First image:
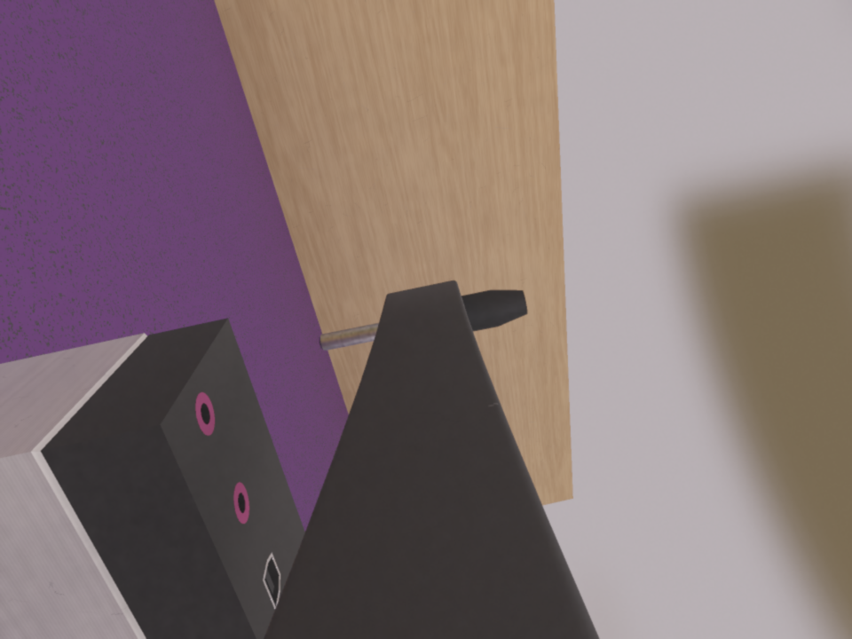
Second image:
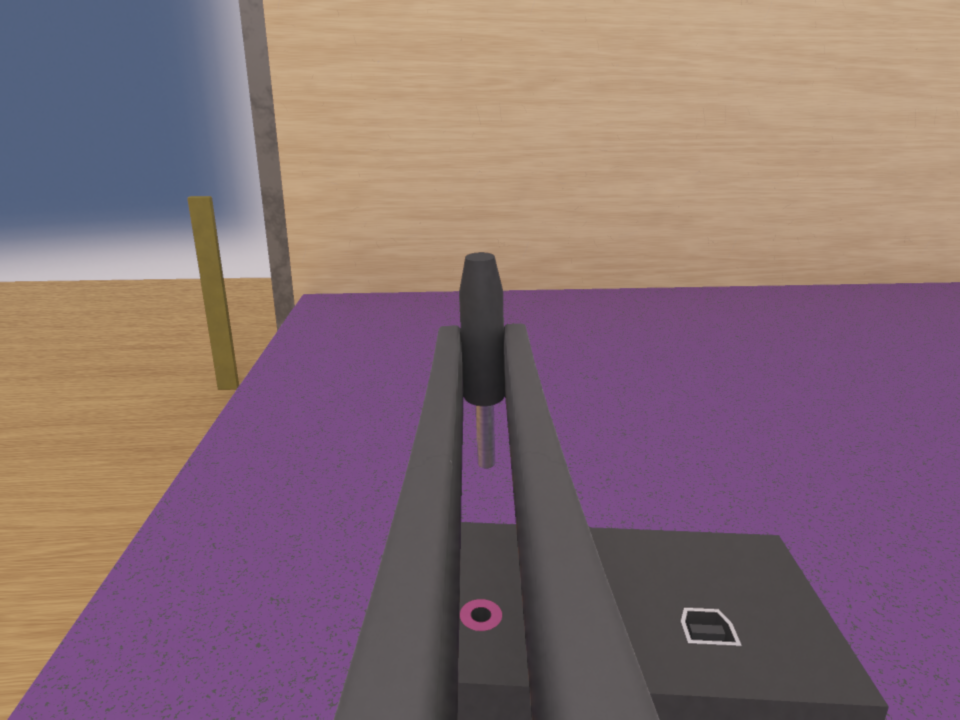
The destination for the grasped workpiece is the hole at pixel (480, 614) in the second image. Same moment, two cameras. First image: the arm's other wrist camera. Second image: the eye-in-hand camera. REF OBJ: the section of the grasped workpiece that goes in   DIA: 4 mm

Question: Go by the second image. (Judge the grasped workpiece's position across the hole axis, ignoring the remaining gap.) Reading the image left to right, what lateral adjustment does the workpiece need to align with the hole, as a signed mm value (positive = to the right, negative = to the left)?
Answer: -0.9 mm
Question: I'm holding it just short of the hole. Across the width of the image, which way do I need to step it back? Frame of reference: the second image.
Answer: To the left.
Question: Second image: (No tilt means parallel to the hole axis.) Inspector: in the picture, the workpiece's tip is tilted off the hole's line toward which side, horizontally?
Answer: Right
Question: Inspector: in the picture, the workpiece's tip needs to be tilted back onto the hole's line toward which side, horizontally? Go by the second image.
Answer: Left
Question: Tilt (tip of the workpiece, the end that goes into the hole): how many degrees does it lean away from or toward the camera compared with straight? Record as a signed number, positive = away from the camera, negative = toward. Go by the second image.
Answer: 6°
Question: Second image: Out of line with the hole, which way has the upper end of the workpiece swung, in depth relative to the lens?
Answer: Toward the lens
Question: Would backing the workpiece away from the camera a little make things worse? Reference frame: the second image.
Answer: Yes
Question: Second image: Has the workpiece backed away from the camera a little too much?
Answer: Yes
